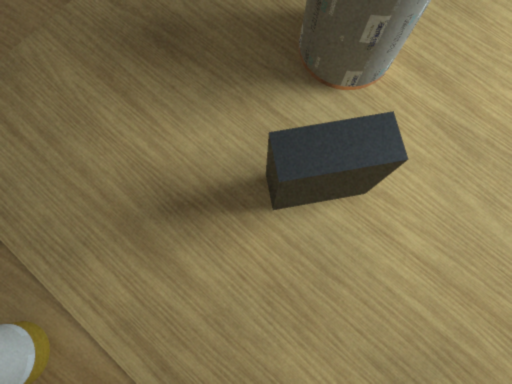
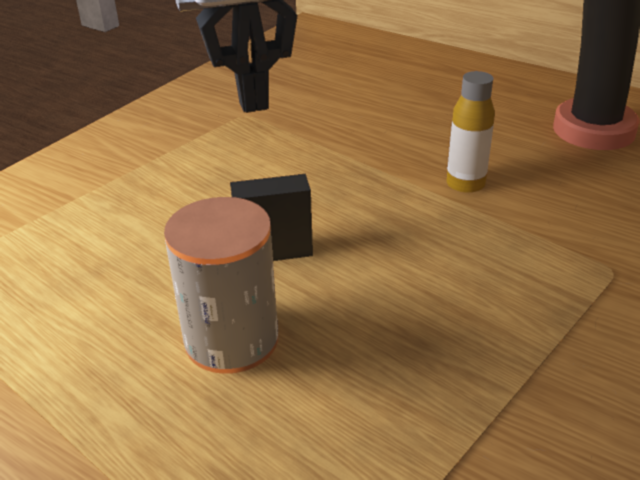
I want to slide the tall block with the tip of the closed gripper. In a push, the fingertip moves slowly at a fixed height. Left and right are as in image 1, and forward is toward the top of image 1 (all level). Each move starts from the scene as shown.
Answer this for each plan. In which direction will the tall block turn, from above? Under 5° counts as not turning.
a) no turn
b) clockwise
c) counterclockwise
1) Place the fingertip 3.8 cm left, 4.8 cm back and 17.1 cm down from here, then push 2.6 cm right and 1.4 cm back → c
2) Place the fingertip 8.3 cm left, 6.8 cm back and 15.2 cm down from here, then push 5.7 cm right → a
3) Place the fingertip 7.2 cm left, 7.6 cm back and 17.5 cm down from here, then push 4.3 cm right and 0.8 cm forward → a
